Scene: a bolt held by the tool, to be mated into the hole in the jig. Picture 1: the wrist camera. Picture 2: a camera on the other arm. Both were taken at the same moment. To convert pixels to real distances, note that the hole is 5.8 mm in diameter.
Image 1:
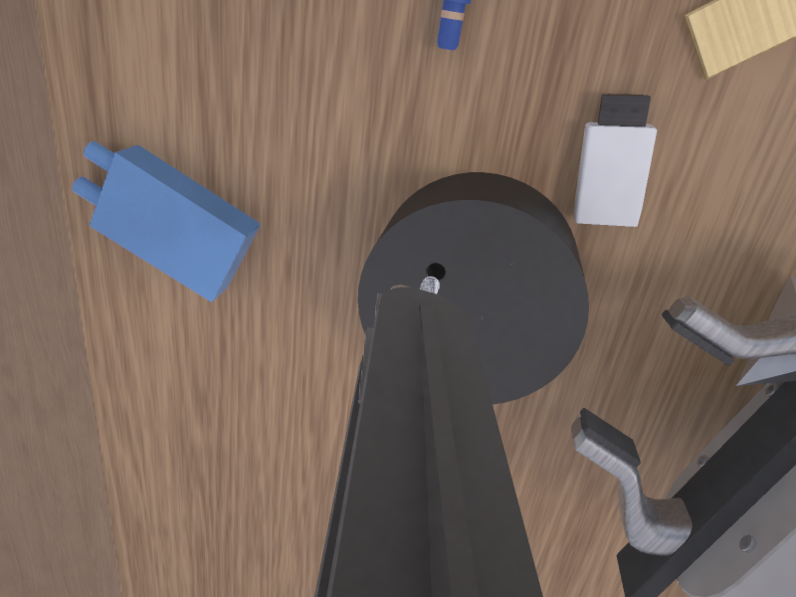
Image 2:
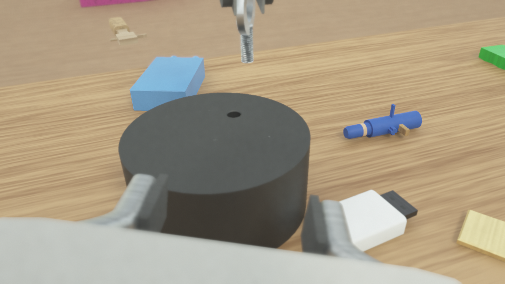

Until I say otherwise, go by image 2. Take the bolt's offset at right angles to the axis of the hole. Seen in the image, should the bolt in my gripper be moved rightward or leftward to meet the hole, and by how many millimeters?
Leftward, 6 mm
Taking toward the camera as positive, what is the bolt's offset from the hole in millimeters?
-1 mm
